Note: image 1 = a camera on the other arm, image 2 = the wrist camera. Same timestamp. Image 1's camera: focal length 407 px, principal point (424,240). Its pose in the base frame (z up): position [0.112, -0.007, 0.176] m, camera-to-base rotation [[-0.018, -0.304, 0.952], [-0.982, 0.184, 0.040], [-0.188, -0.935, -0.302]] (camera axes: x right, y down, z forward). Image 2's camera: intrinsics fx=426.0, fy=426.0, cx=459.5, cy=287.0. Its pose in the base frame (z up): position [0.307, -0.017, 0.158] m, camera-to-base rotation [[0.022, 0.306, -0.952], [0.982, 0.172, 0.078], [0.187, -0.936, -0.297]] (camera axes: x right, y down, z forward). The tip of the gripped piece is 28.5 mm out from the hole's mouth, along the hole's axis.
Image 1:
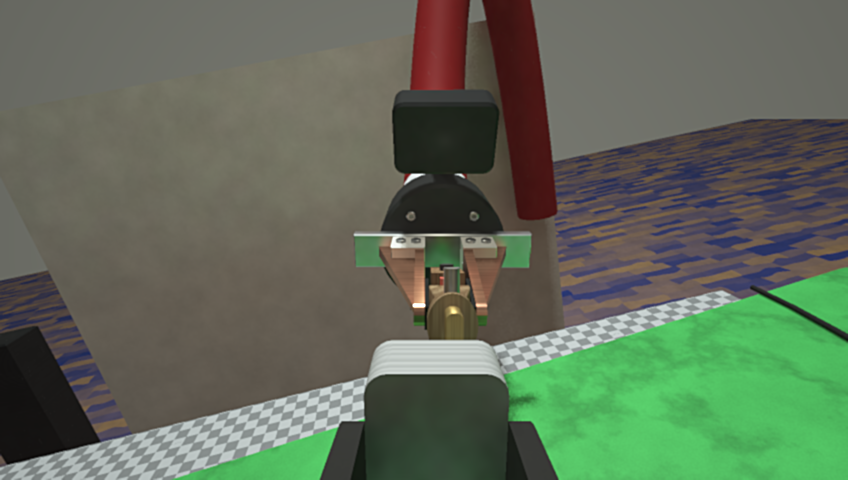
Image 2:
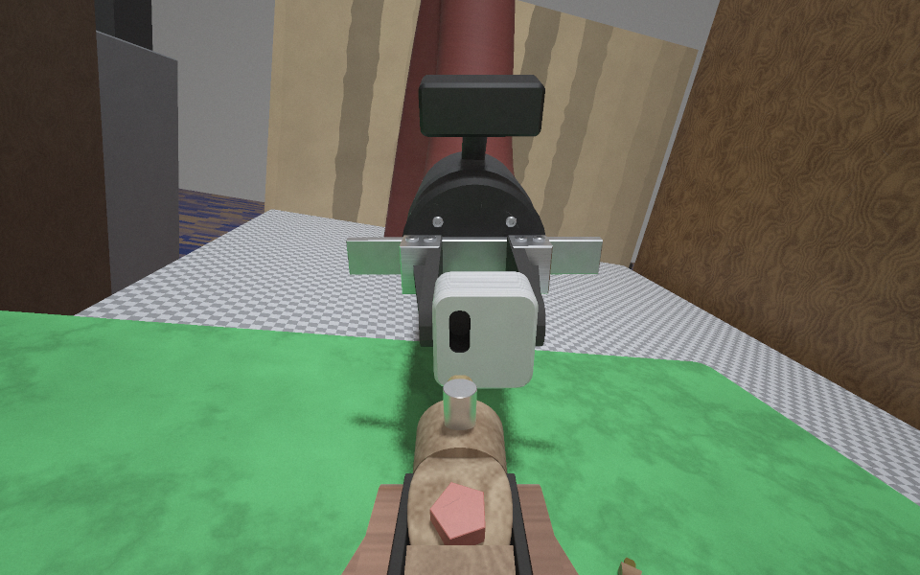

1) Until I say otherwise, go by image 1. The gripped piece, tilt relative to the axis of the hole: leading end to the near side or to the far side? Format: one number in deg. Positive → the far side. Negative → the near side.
-11

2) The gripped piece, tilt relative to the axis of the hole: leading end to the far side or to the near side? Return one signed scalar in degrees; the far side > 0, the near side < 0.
-11
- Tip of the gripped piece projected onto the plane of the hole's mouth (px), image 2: (459,332)
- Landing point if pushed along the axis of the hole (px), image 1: (463,384)
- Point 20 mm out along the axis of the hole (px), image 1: (456,346)
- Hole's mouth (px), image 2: (459,332)
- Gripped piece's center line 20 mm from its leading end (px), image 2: (460,479)
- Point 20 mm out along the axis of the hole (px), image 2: (460,373)
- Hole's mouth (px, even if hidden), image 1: (463,384)
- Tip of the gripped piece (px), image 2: (460,395)
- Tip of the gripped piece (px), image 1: (454,333)
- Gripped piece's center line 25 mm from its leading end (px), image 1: (450,316)

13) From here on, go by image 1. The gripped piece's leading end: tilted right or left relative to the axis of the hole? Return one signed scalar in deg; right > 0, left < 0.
2

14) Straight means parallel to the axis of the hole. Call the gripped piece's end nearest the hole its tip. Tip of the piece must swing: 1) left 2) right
1

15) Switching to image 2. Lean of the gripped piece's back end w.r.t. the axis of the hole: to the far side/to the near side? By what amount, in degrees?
Far side, 11°
